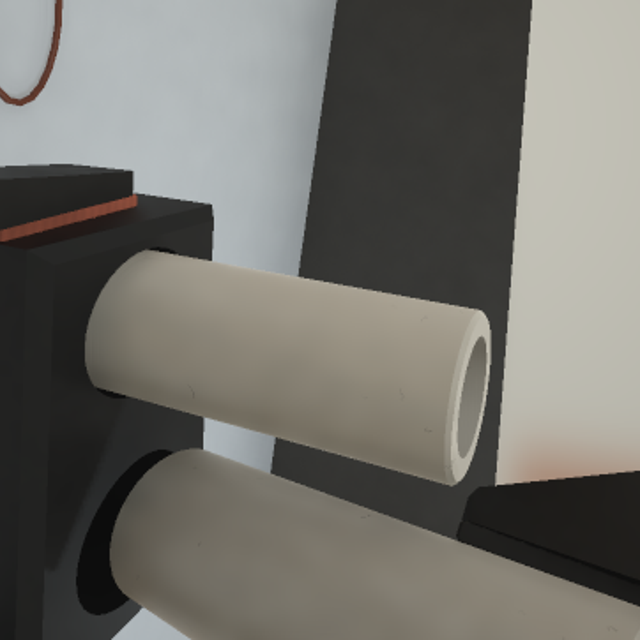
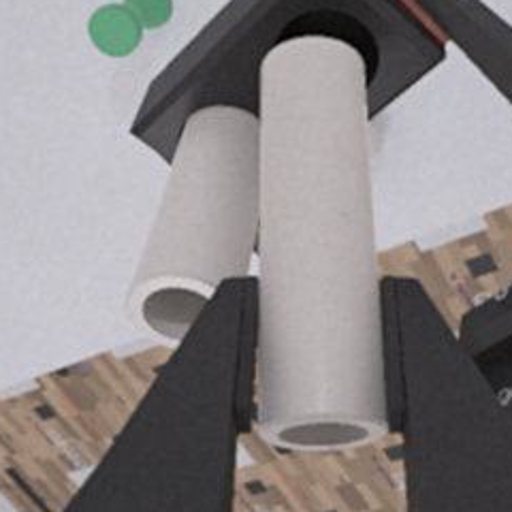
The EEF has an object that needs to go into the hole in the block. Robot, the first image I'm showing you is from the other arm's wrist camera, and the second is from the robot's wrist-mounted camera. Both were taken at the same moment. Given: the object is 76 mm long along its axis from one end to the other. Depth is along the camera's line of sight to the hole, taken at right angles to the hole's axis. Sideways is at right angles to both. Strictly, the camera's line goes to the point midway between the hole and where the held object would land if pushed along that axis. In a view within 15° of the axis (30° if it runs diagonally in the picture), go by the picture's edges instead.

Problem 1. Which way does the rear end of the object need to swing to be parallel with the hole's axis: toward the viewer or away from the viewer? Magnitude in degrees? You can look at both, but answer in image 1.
21° away
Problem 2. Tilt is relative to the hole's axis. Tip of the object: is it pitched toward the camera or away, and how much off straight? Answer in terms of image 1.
Away, 21°
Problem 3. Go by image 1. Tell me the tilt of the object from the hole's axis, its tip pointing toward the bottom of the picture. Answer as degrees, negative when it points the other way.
-4
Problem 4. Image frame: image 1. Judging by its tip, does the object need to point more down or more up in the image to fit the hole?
down
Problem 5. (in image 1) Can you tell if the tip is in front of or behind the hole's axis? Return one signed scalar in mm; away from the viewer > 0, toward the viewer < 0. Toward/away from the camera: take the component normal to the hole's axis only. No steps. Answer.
0
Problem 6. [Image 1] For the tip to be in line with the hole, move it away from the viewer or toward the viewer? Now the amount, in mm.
0 mm
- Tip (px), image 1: (176, 522)
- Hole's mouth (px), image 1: (136, 527)
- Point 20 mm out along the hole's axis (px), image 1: (242, 566)
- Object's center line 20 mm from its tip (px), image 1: (255, 562)
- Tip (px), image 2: (312, 71)
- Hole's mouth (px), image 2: (326, 58)
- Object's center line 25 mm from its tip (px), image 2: (315, 172)
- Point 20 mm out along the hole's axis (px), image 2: (319, 109)
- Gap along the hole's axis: 6 mm
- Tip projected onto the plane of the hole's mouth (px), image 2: (314, 56)
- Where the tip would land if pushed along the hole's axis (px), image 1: (145, 511)
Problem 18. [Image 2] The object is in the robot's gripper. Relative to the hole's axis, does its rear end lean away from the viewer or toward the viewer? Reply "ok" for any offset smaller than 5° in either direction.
Away
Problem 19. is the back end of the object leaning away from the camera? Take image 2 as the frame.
yes
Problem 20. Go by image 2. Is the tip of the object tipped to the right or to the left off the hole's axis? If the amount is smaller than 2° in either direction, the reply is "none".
Left
